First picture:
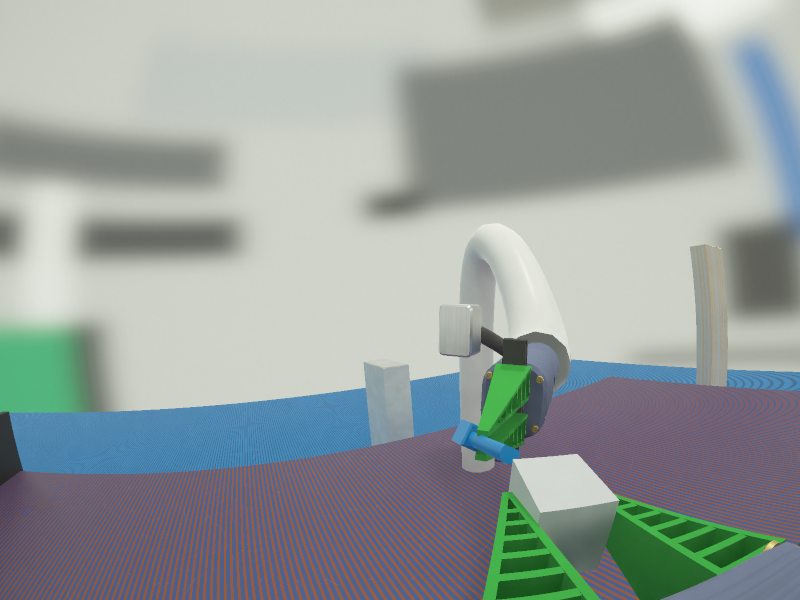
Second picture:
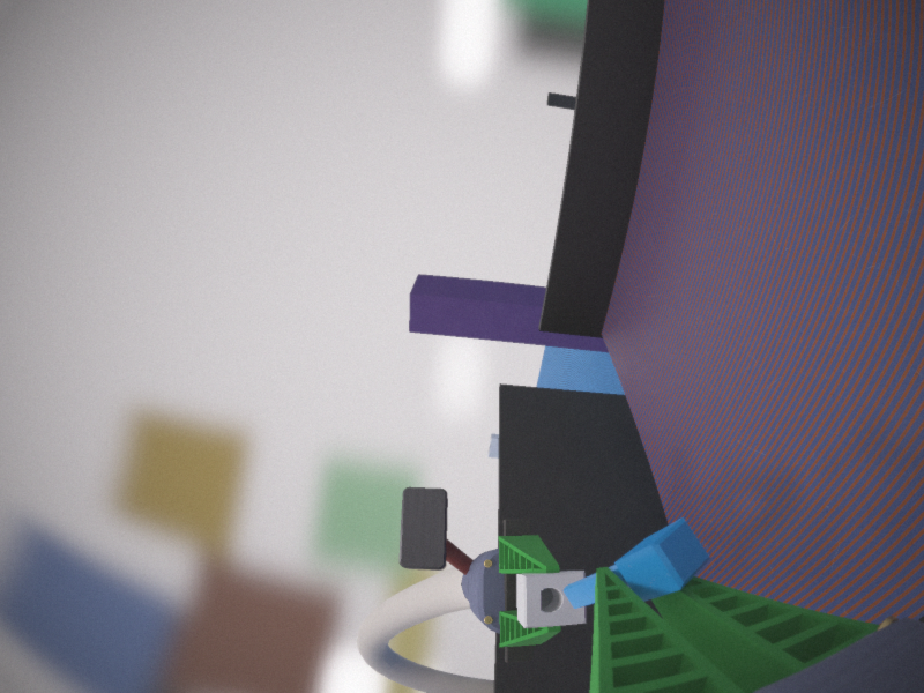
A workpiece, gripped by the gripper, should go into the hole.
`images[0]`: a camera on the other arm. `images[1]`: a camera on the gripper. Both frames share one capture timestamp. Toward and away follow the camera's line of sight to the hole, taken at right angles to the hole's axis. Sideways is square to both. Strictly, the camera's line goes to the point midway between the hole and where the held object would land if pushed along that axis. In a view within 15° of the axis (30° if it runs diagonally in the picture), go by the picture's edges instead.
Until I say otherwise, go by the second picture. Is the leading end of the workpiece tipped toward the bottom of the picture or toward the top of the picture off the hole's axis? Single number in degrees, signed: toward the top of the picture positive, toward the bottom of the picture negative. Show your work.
Leading end at (574, 595)
50 mm back along its center line: (666, 559)
If it were straight, that would be at (624, 607)
The difference has a component of 40.7 px toward the top of the picture
At about 4.17 px/mm, that's 40.7 / 4.17 = 9.8 mm
Its back end leans asin(9.8 / 50) = 11° that way, so its leading end points toward the bottom of the picture
Answer: -11
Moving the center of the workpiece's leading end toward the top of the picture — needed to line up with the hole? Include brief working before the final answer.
Leading end at (574, 595), hole at (549, 600)
Gap along the axis ≈ 29.9 mm
Pushed straight in, it lands at (557, 591)
Its miss has a component of 8.1 px toward the top of the picture
Scale that way ≈ 2.37 px/mm
Offset = 8.1 / 2.37 = 3.4 mm
Answer: no
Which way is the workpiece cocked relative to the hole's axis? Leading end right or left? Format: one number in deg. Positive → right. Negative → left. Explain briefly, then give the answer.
Leading end at (574, 595)
50 mm back along its center line: (666, 559)
If it were straight, that would be at (624, 607)
The difference has a component of 48.6 px right
At about 4.02 px/mm, that's 48.6 / 4.02 = 12.1 mm
Its back end leans asin(12.1 / 50) = 14° that way, so its leading end points left
Answer: -14
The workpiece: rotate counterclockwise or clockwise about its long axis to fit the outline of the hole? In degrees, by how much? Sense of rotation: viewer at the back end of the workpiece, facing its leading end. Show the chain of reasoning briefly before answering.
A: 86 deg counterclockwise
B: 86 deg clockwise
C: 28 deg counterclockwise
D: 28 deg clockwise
Across its leading end, its midline runs from (567, 585) to (581, 606)
Matched to the hole, that would run from (573, 583) to (575, 608)
So it's rolled about 28° counterclockwise
Answer: D
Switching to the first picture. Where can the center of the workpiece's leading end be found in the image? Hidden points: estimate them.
(510, 453)
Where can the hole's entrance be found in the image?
(540, 482)
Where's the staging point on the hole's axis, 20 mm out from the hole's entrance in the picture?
(525, 456)
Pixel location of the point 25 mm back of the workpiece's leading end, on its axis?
(487, 443)
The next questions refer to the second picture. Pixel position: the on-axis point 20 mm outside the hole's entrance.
(559, 604)
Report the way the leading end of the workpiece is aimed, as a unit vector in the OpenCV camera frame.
[-0.23, 0.64, 0.73]
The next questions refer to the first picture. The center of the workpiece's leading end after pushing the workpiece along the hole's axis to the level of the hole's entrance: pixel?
(529, 491)
